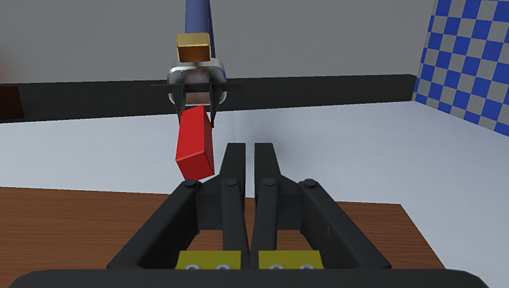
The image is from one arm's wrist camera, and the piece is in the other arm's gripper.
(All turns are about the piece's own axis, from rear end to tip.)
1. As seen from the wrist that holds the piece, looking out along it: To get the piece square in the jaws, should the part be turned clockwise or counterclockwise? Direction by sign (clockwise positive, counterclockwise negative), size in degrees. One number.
-18
